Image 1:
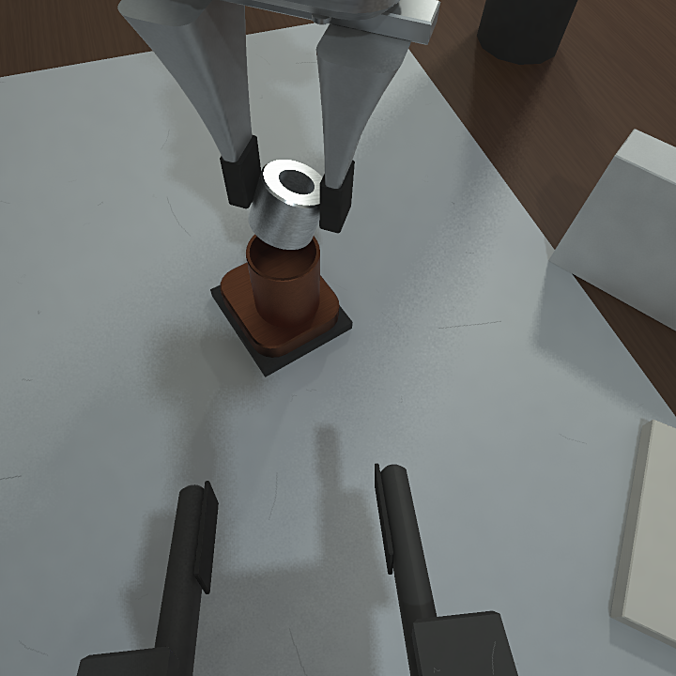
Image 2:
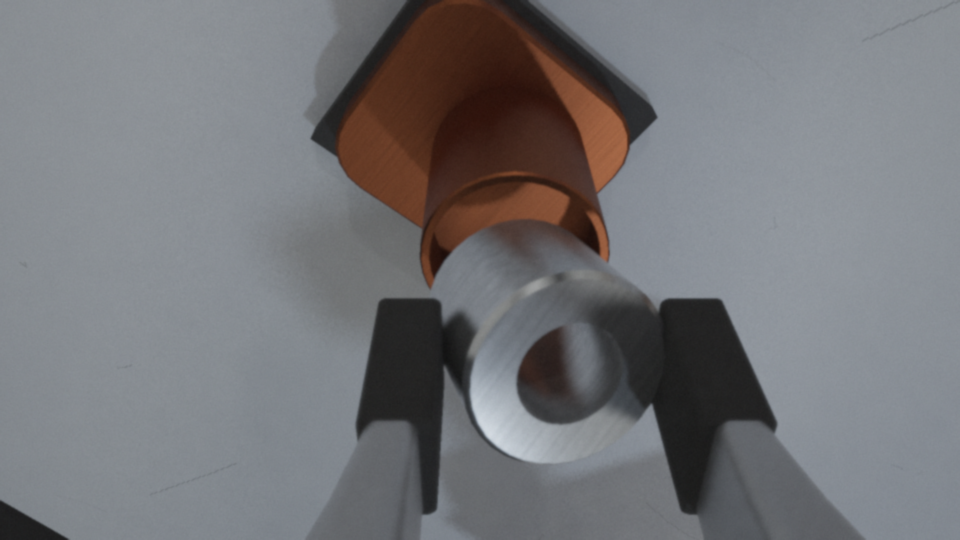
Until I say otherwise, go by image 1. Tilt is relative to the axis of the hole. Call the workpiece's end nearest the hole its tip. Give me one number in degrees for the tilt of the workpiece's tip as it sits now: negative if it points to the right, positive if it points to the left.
+19°
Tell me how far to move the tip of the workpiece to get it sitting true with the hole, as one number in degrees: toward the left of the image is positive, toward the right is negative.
-19°
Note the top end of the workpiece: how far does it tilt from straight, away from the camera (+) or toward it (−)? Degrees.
6°
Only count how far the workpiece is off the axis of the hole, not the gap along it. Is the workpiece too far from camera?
Yes
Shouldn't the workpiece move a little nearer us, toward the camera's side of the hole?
Yes
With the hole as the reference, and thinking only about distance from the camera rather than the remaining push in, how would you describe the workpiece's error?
Further from the camera than the target
